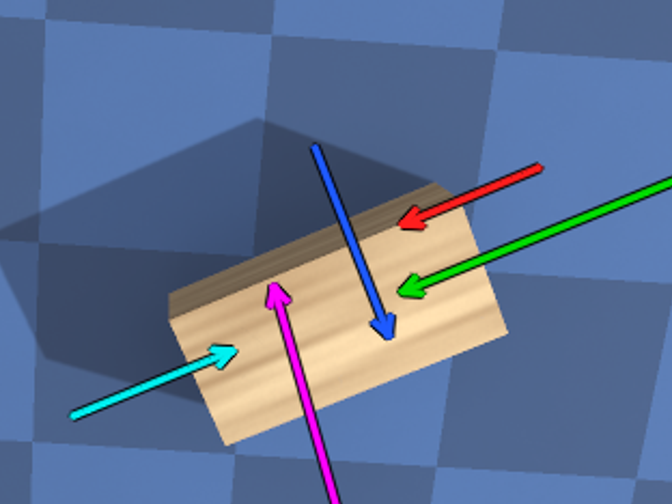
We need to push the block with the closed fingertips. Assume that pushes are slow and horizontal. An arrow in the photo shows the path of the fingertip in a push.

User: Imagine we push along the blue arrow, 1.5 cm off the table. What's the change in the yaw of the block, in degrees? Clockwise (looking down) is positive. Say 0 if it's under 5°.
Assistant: 38
